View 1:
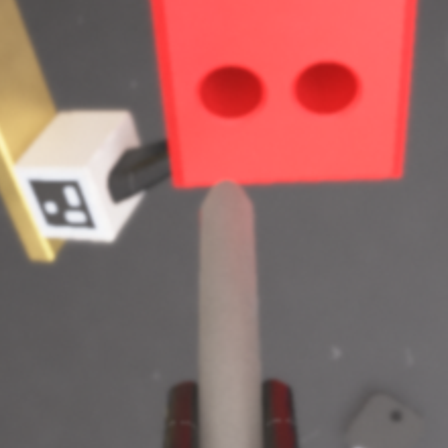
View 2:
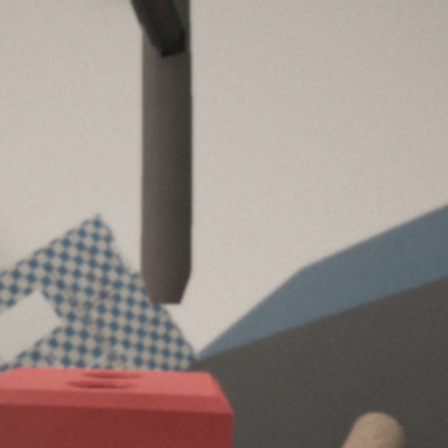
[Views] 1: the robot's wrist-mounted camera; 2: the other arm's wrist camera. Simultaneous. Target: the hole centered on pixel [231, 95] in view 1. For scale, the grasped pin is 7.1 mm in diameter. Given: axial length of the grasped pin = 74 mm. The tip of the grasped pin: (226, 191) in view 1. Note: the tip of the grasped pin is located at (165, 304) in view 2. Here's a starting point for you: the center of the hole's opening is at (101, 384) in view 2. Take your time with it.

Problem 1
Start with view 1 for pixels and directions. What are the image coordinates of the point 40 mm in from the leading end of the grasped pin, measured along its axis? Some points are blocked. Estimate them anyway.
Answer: (230, 423)

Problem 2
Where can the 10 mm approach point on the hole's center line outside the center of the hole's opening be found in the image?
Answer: (232, 134)

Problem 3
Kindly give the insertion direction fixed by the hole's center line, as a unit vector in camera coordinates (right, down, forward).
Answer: [-0.02, -0.77, 0.64]

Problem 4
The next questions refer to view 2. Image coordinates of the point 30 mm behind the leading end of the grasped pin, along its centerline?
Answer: (167, 95)

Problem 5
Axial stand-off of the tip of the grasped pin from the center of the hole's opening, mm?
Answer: 11.5 mm

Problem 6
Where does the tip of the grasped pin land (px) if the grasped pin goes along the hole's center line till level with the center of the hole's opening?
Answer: (162, 387)

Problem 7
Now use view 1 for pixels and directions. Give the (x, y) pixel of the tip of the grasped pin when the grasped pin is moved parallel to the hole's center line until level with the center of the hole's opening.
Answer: (225, 143)

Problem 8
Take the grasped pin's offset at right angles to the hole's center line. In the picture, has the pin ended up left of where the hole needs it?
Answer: Yes

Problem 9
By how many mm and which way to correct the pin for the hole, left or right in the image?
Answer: 0.9 mm right

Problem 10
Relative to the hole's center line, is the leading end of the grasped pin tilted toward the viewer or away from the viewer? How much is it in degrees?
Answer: 0°

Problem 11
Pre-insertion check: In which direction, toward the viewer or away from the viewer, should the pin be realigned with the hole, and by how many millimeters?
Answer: Toward the viewer, 8.7 mm
